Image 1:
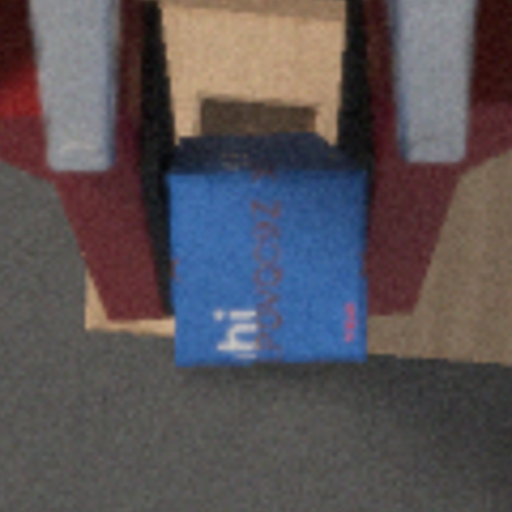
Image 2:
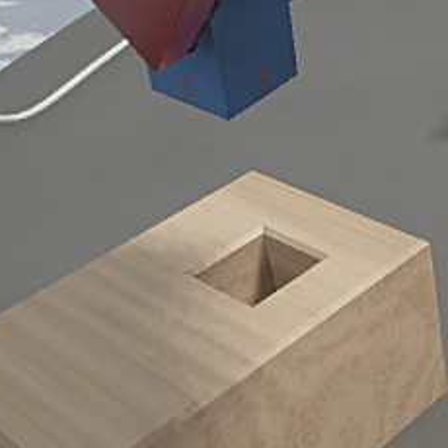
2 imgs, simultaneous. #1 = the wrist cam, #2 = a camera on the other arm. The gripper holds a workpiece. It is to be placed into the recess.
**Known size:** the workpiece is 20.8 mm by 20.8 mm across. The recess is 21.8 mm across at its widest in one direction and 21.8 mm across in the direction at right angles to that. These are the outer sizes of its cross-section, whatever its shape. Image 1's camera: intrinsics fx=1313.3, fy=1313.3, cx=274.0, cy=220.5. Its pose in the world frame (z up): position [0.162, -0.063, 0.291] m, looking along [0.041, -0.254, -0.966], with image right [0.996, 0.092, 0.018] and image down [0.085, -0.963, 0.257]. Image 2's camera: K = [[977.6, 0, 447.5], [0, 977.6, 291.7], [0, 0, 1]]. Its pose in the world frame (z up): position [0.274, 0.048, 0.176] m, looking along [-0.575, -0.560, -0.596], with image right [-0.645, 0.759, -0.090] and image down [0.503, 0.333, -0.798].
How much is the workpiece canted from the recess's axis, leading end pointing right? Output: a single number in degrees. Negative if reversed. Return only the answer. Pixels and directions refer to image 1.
-2

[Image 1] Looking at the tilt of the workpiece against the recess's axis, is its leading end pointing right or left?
left

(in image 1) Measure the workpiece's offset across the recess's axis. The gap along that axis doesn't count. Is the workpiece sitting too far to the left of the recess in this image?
Yes

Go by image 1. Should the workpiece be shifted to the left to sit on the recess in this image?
No

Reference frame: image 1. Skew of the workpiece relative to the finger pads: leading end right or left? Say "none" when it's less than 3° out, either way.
none

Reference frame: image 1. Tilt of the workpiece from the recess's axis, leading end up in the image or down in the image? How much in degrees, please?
down, 7°

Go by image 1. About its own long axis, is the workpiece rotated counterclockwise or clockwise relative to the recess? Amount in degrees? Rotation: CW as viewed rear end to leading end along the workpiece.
counterclockwise, 6°

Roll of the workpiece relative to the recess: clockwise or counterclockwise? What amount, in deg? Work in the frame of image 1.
counterclockwise, 6°

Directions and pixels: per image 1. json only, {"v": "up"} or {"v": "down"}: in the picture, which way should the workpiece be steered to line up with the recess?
{"v": "down"}

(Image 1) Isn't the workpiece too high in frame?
Yes
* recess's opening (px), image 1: (254, 161)
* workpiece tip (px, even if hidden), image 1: (250, 200)
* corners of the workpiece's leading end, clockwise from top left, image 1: (186, 141), (310, 137), (312, 259), (190, 263)
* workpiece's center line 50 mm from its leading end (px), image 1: (264, 250)
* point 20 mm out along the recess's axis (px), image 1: (255, 185)
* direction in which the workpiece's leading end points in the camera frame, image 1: [-0.05, -0.13, 0.99]
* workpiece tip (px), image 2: (226, 85)
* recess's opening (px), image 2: (257, 264)
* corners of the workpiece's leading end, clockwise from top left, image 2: (159, 92), (224, 54), (292, 78), (228, 121)
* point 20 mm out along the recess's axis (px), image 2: (238, 190)
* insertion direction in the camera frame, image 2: [0.09, 0.80, 0.60]
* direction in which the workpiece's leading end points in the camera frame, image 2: [0.01, 0.74, 0.68]
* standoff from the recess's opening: 45.5 mm
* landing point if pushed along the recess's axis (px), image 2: (270, 266)
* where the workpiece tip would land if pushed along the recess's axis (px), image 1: (250, 142)

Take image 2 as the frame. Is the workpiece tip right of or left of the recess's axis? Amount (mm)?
right, 2.9 mm

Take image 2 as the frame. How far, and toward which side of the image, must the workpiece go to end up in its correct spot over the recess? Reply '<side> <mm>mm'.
left 2.9mm

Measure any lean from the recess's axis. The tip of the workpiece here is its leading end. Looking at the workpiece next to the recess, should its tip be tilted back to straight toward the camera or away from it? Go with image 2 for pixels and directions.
Its tip should be tilted back toward the camera.

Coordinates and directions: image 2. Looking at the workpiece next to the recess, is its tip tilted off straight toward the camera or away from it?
Its tip is tilted off away from the camera.
